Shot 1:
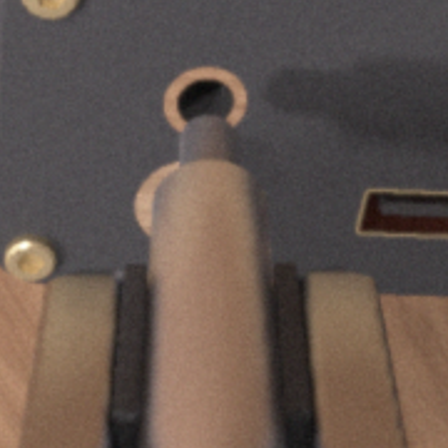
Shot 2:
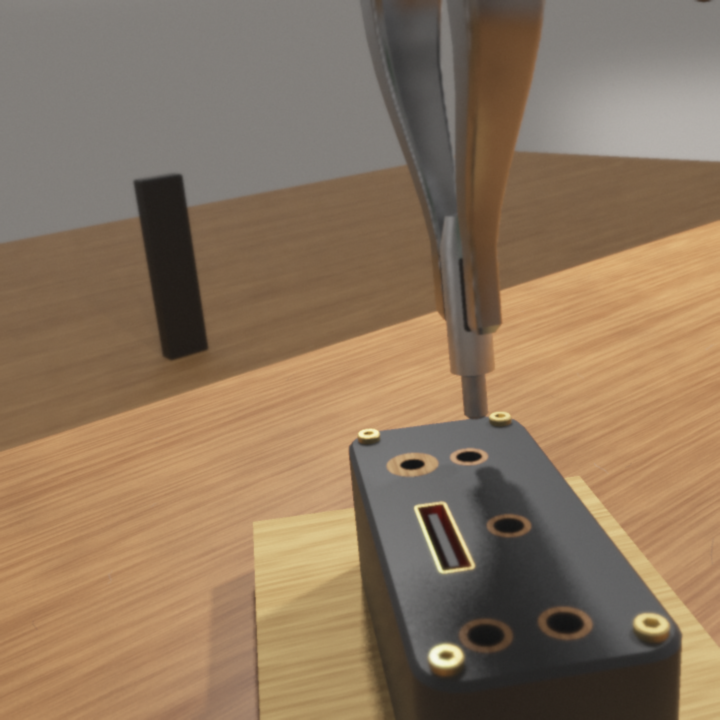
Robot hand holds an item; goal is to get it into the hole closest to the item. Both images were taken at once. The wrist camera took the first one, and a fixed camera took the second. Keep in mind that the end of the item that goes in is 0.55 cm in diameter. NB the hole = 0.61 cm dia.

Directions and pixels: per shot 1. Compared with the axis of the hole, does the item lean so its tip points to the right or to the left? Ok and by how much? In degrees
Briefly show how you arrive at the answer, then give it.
Tip at (208, 134)
30 mm back along its center line: (211, 368)
If it were straight, that would be at (253, 367)
The difference has a component of 40.8 px to the left
At about 13.62 px/mm, that's 40.8 / 13.62 = 3.0 mm
Its tail end leans asin(3.0 / 30) = 6° that way, so its tip points to the right
Answer: Right, 6°

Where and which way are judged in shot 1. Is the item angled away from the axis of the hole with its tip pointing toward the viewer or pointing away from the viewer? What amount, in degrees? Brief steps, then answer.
If it were straight, the item would be seen about 35° from end-on
It's seen about 35° from end-on
Its tail end leans 35 - 35 = 0°
Answer: 0°

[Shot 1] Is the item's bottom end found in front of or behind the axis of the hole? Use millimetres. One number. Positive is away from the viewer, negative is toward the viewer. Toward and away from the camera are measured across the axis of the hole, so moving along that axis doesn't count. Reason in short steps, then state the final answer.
Shot 1: tip at (208, 134), hole at (205, 102)
Shot 2: tip at (476, 416), hole at (469, 456)
Let g be the gap along the axis, d the offset away from shot 1's camera, and s the offset to the right in shot 1
s ≈ -0.3 mm
In shot 1 it looks 3.0 mm out along the axis: 0.56 g + 0.83 d = 3.0
In shot 2 it looks 9.0 mm out along the axis: 0.9 g - 0.22 d - 0.38 s = 9.0
Solving: g = 9.2 mm, d = -2.6 mm
Answer: -2.6
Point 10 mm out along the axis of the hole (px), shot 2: (467, 416)
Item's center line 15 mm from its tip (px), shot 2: (471, 352)
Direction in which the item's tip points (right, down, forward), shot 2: [0.11, 0.97, 0.24]
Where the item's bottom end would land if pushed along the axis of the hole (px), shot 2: (478, 453)
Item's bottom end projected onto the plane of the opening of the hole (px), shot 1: (199, 82)

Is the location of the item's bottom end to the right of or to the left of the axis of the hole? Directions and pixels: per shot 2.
Right

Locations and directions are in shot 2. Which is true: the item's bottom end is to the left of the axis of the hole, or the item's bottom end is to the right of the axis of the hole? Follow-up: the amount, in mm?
Right, 2.1 mm
